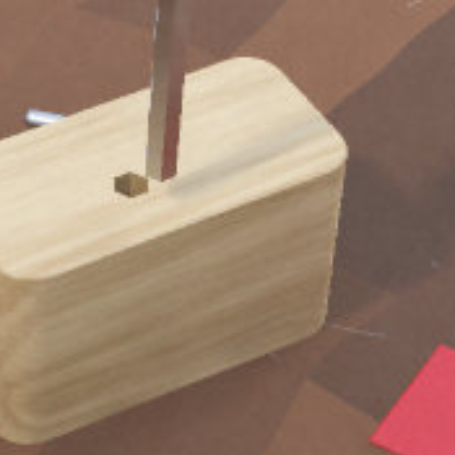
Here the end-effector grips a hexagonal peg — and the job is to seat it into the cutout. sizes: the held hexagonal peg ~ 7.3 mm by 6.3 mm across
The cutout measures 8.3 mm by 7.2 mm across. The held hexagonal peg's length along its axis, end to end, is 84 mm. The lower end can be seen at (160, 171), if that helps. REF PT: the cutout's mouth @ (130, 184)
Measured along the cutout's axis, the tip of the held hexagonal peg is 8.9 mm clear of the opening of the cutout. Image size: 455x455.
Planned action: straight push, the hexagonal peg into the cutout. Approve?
Not yet. Shift the hexagonal peg 5.9 mm left and 4.9 mm away from the camera. Then push it straight in.
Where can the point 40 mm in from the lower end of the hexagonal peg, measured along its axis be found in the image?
(172, 20)
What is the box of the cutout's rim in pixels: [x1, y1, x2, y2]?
[113, 172, 147, 197]
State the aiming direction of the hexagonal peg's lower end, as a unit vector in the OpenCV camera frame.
[0.01, 0.70, 0.71]
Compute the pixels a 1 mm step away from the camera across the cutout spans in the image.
3.2
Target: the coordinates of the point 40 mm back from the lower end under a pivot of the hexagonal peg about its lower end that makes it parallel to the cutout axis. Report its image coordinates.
(170, 20)
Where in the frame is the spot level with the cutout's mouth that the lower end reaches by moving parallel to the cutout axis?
(158, 202)
